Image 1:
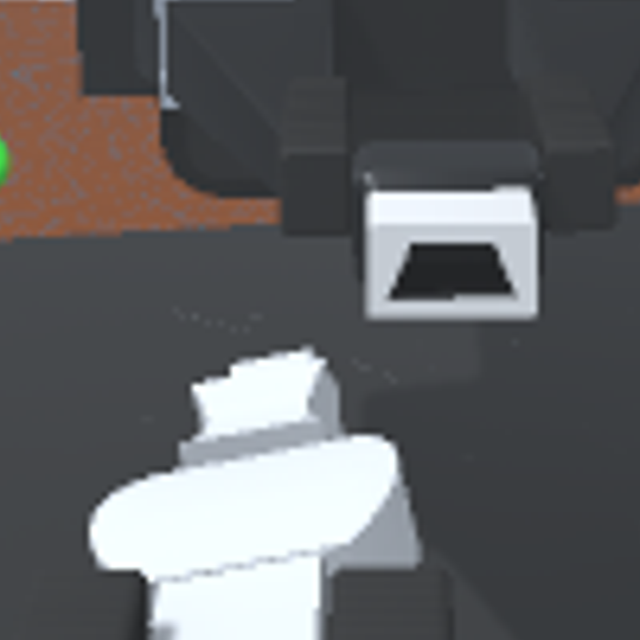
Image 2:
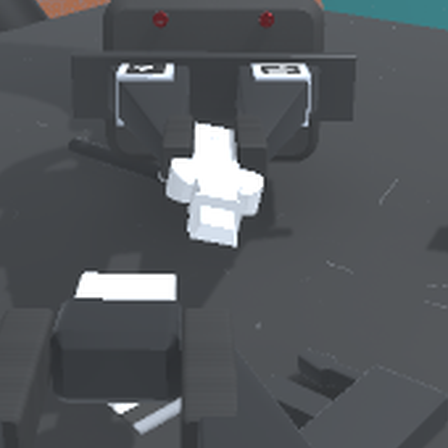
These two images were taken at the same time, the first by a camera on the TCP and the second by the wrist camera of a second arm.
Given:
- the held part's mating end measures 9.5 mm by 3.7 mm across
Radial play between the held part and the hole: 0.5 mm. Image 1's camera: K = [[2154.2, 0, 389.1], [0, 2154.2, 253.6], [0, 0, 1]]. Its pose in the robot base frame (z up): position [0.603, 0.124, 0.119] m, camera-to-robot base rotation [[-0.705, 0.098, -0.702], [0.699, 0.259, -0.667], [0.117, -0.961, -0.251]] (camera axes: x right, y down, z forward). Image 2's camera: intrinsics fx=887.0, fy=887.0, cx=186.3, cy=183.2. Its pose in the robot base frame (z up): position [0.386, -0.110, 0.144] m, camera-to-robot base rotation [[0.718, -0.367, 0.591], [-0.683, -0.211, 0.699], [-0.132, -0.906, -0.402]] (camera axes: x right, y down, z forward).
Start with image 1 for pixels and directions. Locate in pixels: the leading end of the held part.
(276, 376)

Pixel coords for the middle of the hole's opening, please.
(452, 271)

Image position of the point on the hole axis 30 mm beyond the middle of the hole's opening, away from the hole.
(462, 399)

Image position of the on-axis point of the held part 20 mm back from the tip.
(262, 484)

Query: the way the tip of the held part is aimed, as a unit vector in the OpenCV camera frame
[0.00, -0.33, 0.94]

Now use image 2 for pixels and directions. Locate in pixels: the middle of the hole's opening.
(128, 298)

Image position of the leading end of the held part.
(215, 234)

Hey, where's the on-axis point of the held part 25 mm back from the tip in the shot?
(214, 190)

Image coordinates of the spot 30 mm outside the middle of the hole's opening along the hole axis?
(141, 229)

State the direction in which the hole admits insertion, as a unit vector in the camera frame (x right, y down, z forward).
[-0.02, 0.33, -0.94]

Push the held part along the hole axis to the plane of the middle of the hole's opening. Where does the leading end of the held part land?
(216, 295)

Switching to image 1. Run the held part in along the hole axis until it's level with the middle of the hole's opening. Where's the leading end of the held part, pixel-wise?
(291, 266)

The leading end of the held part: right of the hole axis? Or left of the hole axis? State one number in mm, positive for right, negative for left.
-14.8

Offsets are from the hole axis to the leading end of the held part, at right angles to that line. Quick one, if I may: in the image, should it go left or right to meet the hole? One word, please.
right

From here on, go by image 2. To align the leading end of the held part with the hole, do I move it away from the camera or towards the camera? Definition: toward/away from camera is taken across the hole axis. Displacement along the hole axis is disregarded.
Away

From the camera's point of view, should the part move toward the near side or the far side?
Toward the far side.
